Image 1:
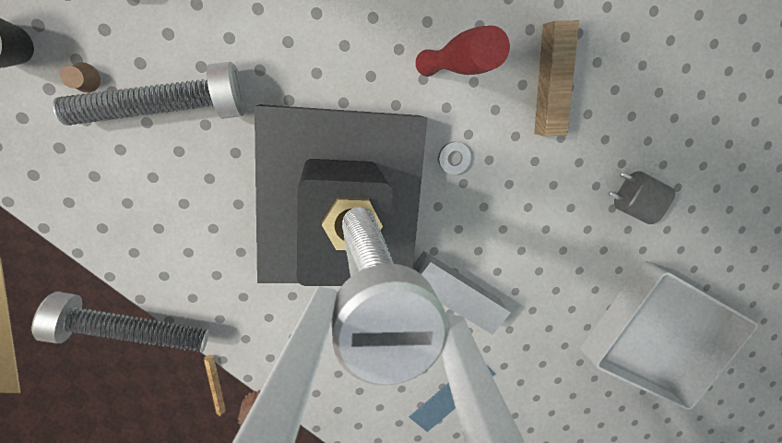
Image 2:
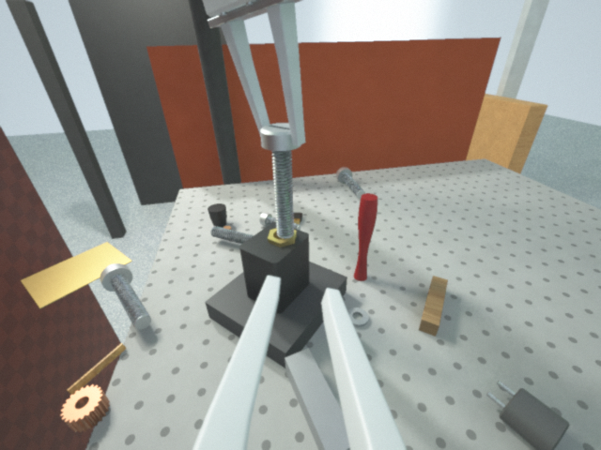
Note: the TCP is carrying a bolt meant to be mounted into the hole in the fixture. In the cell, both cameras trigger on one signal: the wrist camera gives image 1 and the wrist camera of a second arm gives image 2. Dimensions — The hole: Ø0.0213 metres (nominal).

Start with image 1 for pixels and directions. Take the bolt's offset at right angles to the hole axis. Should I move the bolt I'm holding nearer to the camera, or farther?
I should move it farther.

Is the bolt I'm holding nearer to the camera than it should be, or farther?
It's nearer than it should be.

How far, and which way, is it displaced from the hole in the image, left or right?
4 mm right

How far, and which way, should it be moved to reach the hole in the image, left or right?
4 mm left
